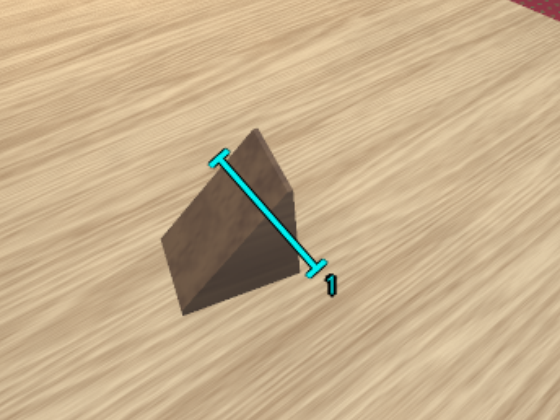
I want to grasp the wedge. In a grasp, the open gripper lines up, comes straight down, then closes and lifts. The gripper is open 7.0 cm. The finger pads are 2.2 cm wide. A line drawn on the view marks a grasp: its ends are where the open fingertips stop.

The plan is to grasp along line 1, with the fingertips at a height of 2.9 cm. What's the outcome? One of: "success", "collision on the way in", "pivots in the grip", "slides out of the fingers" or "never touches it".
success
